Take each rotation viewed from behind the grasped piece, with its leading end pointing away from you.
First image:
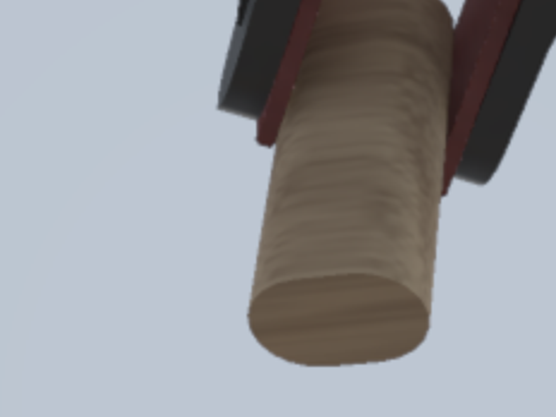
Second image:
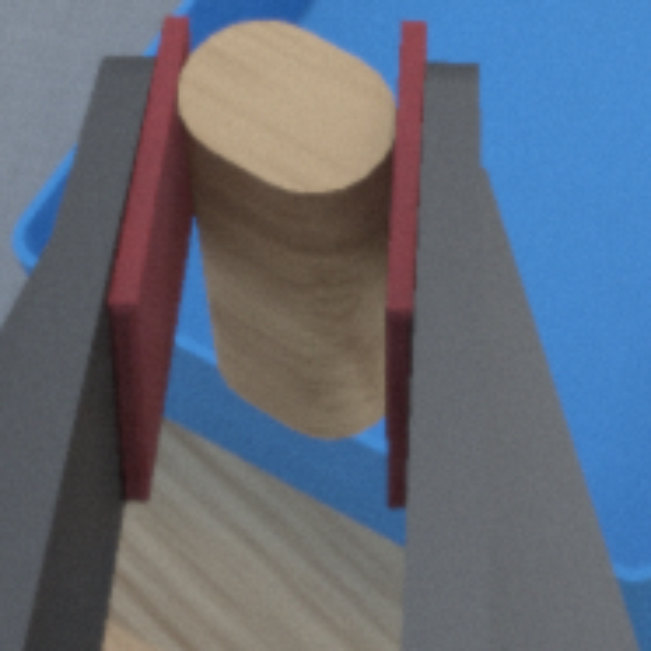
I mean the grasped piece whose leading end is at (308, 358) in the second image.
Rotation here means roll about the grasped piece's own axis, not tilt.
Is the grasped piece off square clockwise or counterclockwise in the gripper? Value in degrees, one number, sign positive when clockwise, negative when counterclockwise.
31.1
